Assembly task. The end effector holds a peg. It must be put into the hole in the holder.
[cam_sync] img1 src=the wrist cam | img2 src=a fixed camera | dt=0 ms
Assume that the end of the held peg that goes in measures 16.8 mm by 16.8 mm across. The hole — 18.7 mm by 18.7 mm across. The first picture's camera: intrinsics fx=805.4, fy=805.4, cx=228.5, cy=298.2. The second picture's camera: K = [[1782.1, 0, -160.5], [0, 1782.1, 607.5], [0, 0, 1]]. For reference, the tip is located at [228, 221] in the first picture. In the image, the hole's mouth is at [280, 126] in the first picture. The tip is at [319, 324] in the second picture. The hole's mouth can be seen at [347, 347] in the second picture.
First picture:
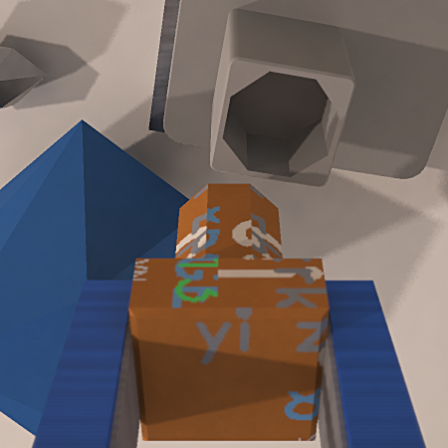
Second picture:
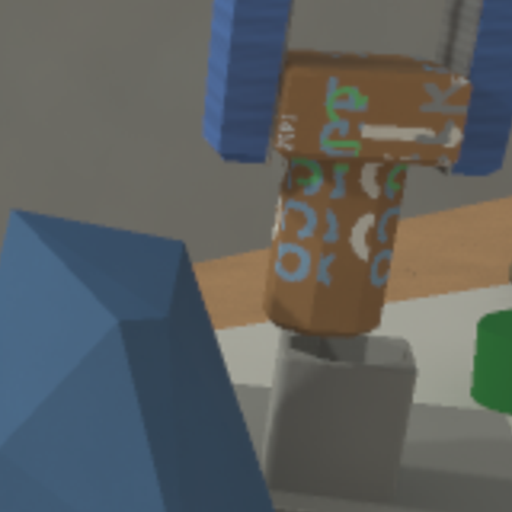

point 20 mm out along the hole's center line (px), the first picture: [287, 188]
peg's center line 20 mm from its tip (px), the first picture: [228, 293]
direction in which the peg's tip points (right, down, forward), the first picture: [0.00, -0.63, 0.77]
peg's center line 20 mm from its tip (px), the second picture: [339, 196]
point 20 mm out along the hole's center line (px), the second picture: [367, 226]
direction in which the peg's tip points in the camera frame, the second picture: [-0.05, 0.91, 0.41]
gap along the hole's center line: 7.2 mm
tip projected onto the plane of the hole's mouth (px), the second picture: [311, 369]
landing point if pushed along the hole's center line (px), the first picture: [228, 199]
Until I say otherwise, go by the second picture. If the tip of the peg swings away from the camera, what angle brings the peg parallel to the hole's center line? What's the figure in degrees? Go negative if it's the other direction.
0.0
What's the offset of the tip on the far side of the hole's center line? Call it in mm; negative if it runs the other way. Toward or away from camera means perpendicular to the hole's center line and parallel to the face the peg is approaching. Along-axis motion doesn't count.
-16.2
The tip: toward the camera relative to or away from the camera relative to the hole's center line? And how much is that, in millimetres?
16.2 mm toward
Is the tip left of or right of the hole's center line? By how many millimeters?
4.9 mm left
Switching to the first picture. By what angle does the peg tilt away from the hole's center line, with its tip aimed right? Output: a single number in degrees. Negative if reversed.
0.0
